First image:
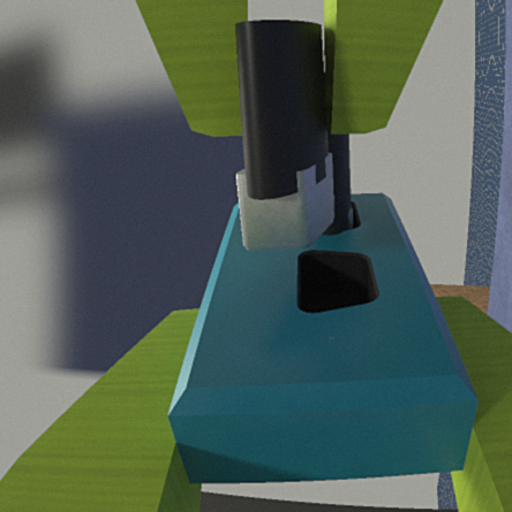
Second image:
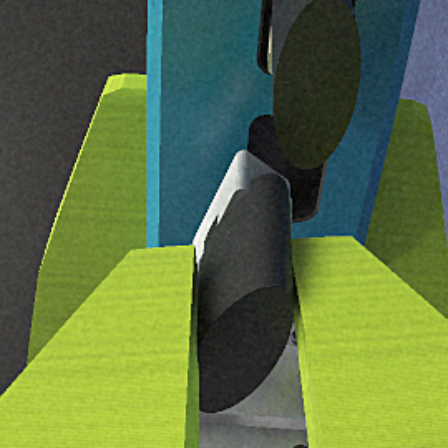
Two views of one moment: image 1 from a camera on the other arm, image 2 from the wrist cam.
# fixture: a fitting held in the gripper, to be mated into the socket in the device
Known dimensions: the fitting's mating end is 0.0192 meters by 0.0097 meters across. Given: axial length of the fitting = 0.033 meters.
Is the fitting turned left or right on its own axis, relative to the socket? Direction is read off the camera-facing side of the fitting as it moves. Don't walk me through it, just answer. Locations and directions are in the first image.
left
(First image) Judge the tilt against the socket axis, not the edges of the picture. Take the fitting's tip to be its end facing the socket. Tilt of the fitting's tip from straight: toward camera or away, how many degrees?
Toward, 4°
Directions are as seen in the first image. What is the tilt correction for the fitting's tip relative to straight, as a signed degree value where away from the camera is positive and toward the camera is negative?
+4°
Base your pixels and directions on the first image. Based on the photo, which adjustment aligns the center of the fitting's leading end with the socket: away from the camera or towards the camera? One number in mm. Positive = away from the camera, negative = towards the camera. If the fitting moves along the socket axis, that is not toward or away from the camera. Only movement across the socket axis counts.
0.4
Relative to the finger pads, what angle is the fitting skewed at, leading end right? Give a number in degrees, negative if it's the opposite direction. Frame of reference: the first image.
3
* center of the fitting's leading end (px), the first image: [294, 231]
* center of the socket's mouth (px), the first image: [336, 276]
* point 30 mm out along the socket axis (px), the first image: [329, 97]
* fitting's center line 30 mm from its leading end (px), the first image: [282, 41]
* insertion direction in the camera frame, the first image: [0.05, 0.83, 0.56]
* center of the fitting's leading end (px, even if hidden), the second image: [243, 206]
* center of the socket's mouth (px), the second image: [284, 175]
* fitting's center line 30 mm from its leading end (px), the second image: [238, 340]
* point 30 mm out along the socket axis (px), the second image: [287, 305]
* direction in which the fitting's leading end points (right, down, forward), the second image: [0.03, -0.66, 0.75]
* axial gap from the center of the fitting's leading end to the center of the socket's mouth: 8.7 mm
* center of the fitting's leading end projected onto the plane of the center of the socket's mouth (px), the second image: [245, 174]
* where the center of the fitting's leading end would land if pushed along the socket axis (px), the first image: [297, 279]
